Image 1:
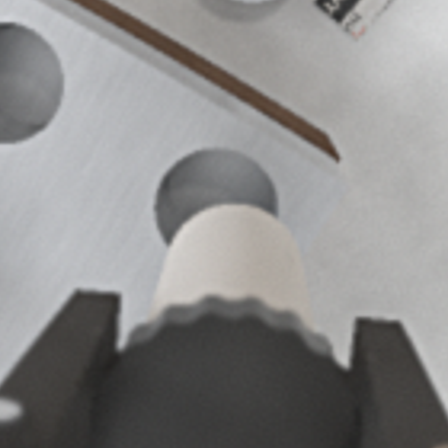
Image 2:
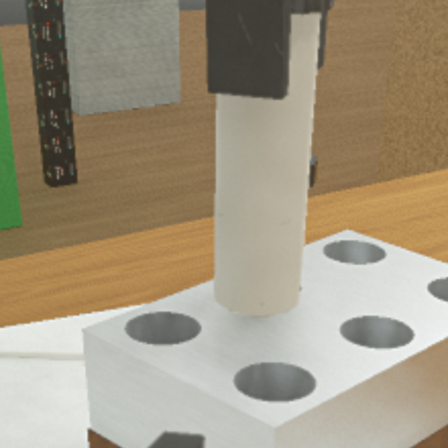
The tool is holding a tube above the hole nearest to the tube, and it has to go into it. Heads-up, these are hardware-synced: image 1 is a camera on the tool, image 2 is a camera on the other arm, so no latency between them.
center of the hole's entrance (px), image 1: (216,209)
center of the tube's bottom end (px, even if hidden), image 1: (234,270)
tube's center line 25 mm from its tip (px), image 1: (232,304)
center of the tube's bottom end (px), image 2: (256,299)
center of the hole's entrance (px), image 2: (275,381)
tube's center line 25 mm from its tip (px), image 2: (260,218)
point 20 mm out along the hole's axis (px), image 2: (277,325)
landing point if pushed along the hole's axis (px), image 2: (254,385)
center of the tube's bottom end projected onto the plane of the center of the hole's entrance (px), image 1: (237,237)
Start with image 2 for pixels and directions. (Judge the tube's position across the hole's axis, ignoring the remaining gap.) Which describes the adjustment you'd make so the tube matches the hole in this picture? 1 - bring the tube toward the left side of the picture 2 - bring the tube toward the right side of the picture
2
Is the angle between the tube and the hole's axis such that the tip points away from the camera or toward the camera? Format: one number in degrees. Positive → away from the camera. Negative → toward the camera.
0.7
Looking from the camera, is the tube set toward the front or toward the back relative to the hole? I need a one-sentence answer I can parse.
It is set toward the front.
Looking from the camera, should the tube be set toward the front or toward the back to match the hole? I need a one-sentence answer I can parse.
It should be set toward the back.
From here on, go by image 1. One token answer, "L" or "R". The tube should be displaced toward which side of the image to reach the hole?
L
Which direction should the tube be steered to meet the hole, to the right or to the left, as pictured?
It should be steered to the left.
